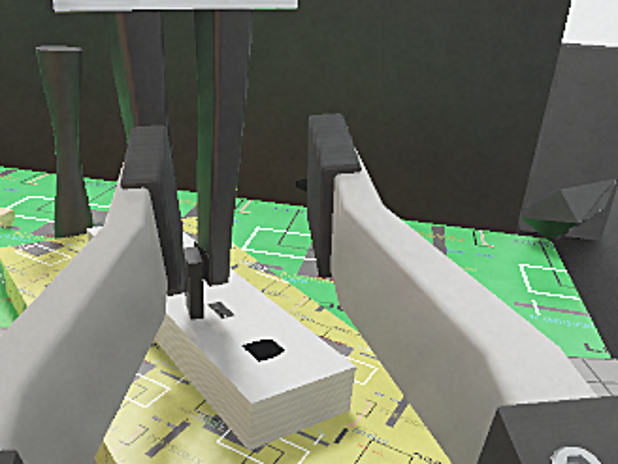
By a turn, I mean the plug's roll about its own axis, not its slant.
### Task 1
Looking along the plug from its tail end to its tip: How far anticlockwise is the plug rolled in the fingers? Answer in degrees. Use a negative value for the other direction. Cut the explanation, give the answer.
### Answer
-12

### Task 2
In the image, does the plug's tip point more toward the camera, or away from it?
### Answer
away
